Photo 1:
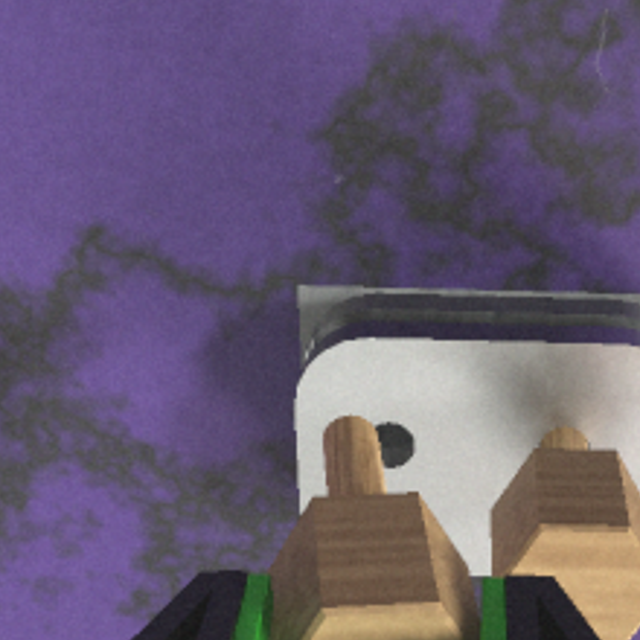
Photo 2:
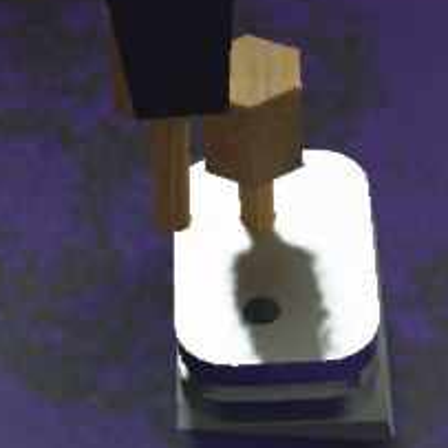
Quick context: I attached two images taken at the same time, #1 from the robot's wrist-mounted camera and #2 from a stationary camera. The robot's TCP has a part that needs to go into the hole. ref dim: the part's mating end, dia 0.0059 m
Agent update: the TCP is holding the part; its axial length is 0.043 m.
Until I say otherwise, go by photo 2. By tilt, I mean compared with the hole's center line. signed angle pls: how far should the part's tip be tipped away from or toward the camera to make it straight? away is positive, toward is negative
+8°
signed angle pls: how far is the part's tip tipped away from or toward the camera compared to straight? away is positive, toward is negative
-8°
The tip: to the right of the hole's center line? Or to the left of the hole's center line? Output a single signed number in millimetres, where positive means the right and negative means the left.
-13
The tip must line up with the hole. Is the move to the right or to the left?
right
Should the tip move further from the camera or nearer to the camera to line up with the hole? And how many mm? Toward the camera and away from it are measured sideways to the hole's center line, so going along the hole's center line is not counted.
further, 2 mm
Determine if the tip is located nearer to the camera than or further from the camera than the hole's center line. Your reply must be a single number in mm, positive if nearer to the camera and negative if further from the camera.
2
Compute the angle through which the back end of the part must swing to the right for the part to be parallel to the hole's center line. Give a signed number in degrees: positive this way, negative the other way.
-2
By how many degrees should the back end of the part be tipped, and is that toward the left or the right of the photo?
2°, toward the left.
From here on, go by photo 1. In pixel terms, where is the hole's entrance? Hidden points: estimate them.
[389, 445]
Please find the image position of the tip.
[350, 440]
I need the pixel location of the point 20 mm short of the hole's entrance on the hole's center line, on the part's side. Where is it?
[381, 525]
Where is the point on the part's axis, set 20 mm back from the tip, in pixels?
[363, 541]
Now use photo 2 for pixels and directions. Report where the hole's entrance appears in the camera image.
[261, 310]
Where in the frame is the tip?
[172, 221]
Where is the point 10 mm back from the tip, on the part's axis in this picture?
[170, 170]
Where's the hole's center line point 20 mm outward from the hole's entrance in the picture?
[256, 225]
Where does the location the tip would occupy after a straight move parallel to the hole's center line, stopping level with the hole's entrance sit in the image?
[182, 327]
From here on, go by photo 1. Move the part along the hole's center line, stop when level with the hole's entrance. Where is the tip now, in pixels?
[365, 347]
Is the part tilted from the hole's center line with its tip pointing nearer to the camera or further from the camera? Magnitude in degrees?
nearer, 1 degree
